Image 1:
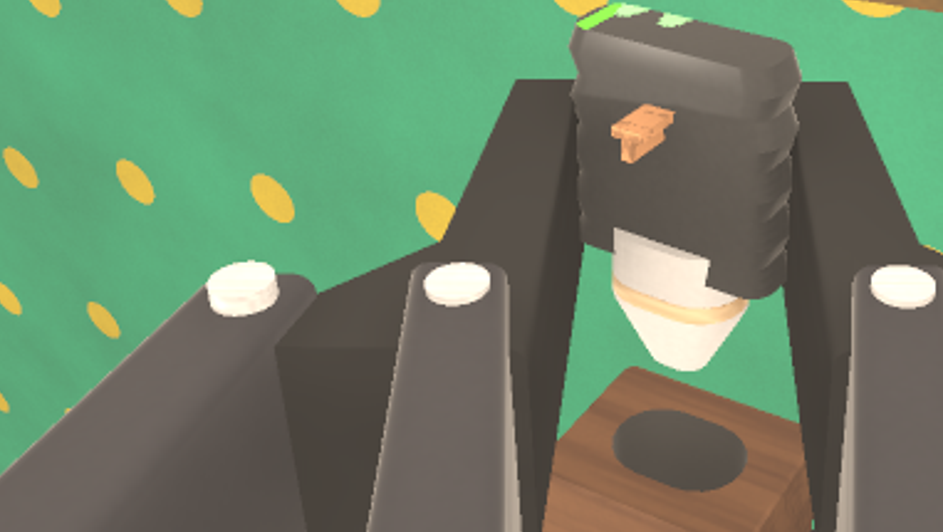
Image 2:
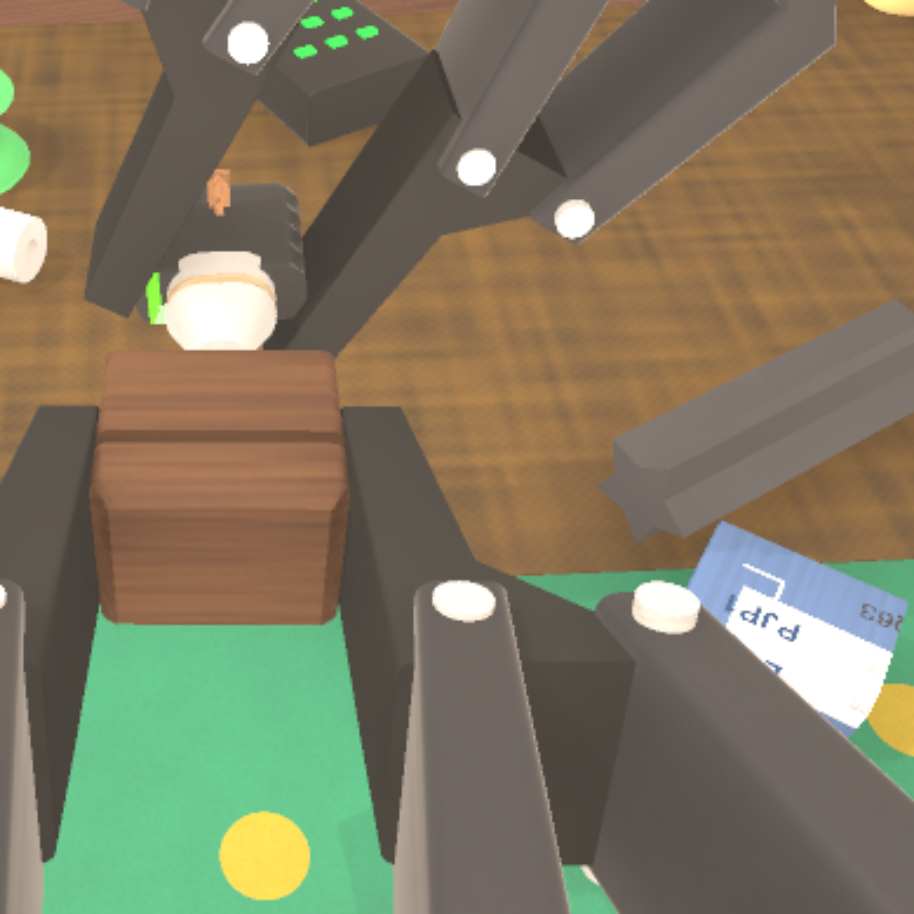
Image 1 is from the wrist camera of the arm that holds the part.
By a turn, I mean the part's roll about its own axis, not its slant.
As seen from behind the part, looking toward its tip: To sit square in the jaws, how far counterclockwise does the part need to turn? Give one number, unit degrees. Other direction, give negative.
+32
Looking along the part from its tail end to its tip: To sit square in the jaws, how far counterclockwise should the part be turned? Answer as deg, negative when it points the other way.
+32
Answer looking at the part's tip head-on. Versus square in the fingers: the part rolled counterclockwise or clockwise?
Counterclockwise
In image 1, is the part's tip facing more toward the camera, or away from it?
Away
